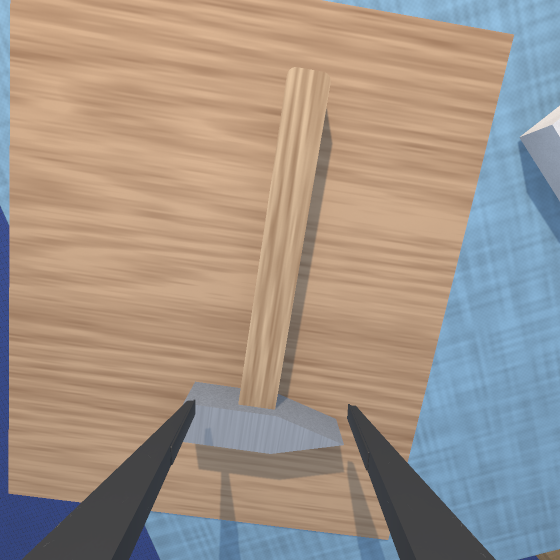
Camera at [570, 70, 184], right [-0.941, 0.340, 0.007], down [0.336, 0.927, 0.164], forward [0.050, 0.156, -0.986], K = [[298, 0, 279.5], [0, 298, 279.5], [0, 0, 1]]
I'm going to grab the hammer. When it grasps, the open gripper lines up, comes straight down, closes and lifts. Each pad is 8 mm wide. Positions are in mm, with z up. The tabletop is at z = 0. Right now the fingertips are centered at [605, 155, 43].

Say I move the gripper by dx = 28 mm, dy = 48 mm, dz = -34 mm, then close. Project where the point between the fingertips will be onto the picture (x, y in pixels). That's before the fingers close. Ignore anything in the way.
[258, 454]

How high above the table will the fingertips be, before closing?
9 mm

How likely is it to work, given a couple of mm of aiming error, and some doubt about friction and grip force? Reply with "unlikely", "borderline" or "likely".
unlikely
